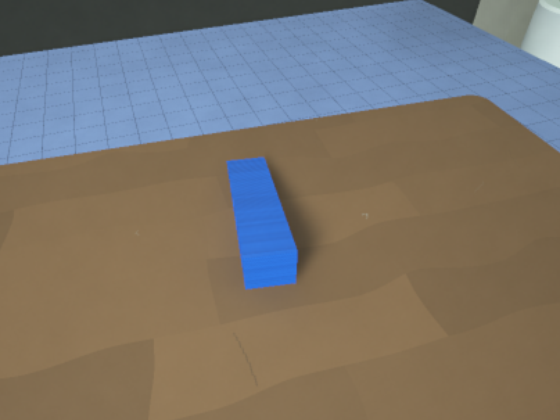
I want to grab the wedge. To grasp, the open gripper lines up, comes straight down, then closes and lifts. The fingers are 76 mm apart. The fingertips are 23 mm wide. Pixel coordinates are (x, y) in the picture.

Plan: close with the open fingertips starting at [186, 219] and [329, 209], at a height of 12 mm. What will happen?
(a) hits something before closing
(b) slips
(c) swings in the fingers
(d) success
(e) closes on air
d
